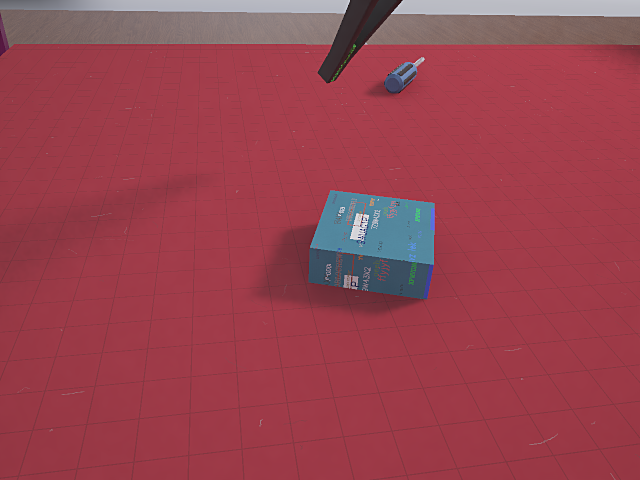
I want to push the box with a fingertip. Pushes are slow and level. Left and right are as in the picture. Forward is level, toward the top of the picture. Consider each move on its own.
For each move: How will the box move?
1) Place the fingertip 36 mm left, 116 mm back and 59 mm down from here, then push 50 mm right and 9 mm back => It slides along with almost no turn.
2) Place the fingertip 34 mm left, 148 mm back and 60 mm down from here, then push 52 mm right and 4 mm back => It slides, and turns counterclockwise by about 40° (seen from above).
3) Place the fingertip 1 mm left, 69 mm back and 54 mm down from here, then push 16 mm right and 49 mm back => It slides, and turns counterclockwise by about 25° (seen from above).
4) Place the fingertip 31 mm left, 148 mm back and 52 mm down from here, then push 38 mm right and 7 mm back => It slides, and turns counterclockwise by about 25° (seen from above).
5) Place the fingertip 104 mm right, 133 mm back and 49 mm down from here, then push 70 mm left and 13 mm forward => It slides, and turns counterclockwise by about 10° (seen from above).
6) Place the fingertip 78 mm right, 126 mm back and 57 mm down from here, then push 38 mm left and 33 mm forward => It slides, and turns counterclockwise by about 35° (seen from above).
